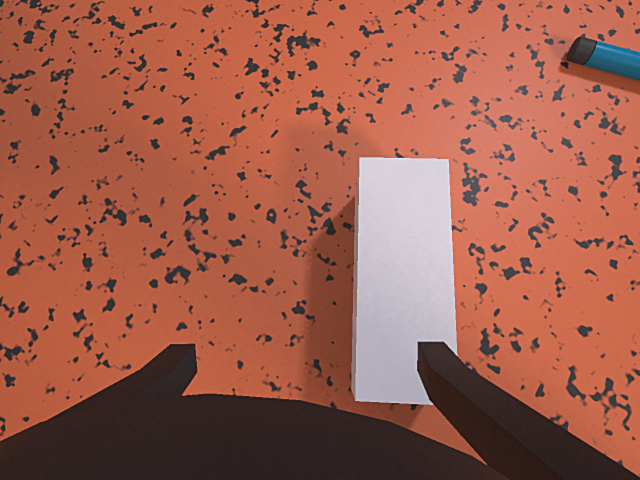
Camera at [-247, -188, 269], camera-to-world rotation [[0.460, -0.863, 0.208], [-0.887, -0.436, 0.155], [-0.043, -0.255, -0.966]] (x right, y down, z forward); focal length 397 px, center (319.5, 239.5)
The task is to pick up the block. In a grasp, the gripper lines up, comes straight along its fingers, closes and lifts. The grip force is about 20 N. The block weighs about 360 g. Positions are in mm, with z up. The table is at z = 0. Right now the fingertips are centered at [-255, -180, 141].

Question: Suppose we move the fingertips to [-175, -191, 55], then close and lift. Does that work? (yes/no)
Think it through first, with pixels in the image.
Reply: Open fingertips: [340, 230] and [465, 227]
Their height above the table: 55 mm
Way in: clear.
The fingers overlap it by 7 mm from their tips.
Width at the pads: 50 mm
Once gripped, the pads press on it head-on.
Weight: about 360 g
Center of mass: [397, 280]
The pads can hold that.
Answer: yes
